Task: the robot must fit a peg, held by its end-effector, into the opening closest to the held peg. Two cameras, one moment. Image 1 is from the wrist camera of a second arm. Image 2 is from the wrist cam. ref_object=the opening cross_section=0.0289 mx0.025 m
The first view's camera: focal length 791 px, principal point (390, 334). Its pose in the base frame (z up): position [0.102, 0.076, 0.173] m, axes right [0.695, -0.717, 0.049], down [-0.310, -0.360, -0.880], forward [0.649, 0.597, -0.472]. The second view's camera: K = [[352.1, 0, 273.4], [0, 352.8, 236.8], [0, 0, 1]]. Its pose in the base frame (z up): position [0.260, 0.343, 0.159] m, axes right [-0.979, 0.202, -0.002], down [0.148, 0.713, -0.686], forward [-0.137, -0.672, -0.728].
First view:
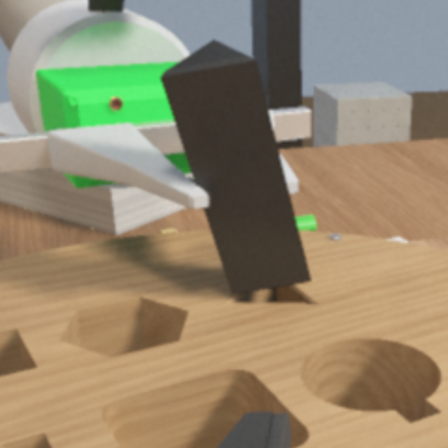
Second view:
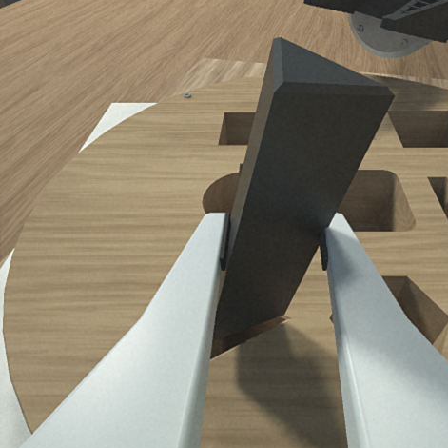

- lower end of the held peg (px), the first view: (273, 277)
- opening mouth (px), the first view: (273, 291)
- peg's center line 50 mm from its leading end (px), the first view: (235, 146)
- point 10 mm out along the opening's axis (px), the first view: (273, 265)
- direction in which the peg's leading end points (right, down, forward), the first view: [0.14, 0.77, 0.62]
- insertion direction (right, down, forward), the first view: [-0.05, 0.88, 0.47]
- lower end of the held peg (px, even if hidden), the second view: (236, 309)
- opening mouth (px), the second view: (238, 318)
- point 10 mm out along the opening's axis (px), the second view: (235, 302)
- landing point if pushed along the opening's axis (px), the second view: (238, 318)
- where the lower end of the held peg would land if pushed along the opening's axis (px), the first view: (273, 291)
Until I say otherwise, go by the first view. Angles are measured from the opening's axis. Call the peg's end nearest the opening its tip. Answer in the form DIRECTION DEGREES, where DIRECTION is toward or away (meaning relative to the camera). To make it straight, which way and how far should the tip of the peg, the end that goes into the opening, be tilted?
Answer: toward 9
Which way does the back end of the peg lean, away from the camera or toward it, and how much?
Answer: Toward the camera, 9 degrees.
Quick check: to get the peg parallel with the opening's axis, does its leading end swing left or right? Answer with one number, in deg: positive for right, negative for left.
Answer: -12
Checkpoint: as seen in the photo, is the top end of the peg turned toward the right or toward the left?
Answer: left
